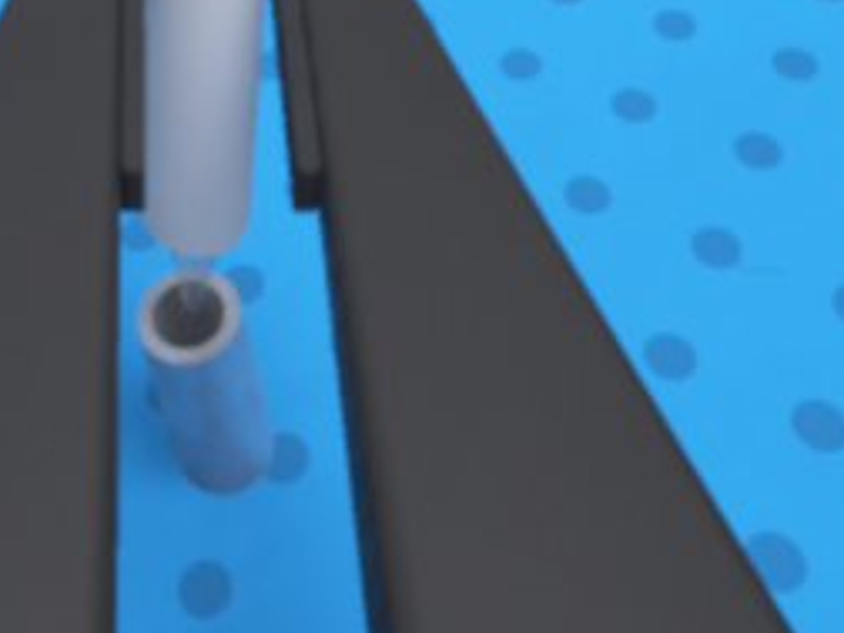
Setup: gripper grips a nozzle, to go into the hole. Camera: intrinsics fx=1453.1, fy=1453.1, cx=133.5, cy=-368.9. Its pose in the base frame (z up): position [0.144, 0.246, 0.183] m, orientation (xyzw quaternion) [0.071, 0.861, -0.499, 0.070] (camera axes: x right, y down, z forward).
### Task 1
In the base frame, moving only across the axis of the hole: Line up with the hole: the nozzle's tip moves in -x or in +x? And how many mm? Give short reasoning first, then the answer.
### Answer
Move right ≈ -0.7 mm, along [-0.99, -0.16, 0.00]
Move away from the camera ≈ 0.5 mm, along [0.16, -0.99, 0.00]
x: -0.7 × -0.99 + 0.5 × 0.16 = 0.8 mm
So: 0.8 mm +x
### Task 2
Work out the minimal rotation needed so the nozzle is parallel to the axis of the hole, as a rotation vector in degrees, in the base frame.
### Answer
[3, 11, 0]
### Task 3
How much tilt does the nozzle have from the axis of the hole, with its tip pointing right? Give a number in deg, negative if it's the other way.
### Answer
-10
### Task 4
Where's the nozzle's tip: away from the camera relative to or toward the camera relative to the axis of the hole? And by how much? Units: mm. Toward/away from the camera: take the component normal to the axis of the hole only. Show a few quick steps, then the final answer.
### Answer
Tip at [192, 306], hole at [188, 314]
Gap along the axis ≈ 1.9 mm
Pushed straight in, it lands at [195, 316]
Its miss has a component of 4.1 px toward the camera
Scale that way ≈ 7.53 px/mm
Offset = 4.1 / 7.53 = 0.5 mm
So: 0.5 mm toward
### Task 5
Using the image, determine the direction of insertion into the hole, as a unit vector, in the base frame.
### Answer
[0.00, 0.00, -1.00]
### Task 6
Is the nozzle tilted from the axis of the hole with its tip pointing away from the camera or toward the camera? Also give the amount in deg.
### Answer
5 degrees away
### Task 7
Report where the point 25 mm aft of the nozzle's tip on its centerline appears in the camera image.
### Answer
[197, 170]
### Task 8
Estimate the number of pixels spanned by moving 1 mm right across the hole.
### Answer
8.4
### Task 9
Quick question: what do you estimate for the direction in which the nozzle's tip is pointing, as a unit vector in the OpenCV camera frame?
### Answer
[0.00, 0.84, 0.54]
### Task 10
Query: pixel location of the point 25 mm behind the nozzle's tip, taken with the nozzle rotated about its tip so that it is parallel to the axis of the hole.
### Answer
[153, 165]
